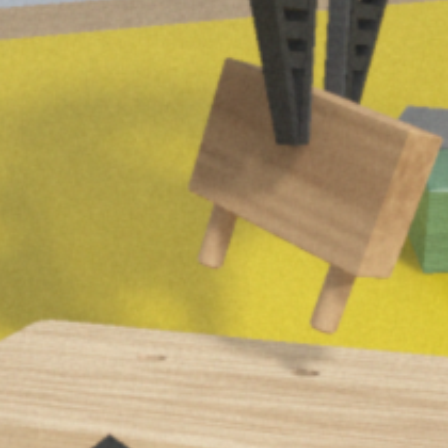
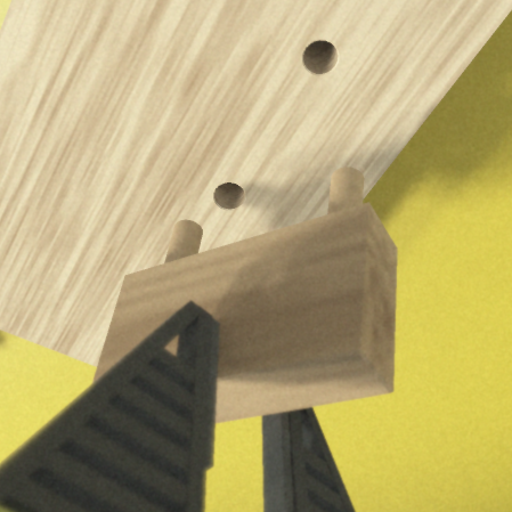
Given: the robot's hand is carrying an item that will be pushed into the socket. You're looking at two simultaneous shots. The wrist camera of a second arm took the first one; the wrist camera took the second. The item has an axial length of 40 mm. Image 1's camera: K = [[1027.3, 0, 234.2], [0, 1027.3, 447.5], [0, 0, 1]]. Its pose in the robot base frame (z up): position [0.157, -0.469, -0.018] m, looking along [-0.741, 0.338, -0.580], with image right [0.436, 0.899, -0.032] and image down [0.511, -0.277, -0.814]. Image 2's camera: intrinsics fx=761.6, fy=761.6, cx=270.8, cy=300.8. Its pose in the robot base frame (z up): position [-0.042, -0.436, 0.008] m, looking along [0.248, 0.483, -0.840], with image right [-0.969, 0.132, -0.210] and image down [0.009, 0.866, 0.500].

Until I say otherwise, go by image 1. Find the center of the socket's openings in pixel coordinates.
[226, 364]

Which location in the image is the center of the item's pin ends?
[263, 295]

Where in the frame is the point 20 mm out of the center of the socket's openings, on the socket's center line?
[229, 266]

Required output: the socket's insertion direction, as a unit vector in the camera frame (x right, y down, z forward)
[-0.03, 0.94, 0.34]

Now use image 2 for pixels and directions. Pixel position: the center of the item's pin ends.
[264, 203]

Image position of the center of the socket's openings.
[272, 131]

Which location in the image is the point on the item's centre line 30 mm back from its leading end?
[239, 344]

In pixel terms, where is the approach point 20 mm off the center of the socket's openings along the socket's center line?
[275, 187]

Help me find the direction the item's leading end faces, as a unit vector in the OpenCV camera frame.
[0.12, -0.79, 0.60]

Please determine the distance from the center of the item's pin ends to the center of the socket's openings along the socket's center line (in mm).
14.4 mm

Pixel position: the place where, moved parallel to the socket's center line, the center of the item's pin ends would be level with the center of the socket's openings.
[262, 163]

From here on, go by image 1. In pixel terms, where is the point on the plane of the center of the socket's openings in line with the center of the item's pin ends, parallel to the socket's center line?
[260, 365]

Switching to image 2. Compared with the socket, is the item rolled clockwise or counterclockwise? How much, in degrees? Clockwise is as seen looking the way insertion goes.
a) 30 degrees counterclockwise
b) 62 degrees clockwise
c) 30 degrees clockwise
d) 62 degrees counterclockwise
c

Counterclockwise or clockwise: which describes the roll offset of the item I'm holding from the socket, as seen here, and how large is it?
Clockwise, 30°.

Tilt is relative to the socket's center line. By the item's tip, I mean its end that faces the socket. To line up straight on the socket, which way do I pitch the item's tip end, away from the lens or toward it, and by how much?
Away from the lens, 13°

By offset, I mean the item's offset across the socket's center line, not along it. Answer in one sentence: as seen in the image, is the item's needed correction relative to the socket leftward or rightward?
Its needed correction is rightward.

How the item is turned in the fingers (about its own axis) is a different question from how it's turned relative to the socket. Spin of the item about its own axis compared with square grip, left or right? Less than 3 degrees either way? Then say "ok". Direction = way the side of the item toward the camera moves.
right

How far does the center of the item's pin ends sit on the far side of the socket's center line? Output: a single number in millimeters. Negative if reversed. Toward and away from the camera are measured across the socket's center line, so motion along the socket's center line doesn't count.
6.5

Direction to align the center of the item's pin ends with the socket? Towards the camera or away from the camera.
towards

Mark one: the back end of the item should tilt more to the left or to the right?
right

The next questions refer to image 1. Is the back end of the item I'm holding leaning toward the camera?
Yes.

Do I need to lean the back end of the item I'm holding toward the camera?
No.
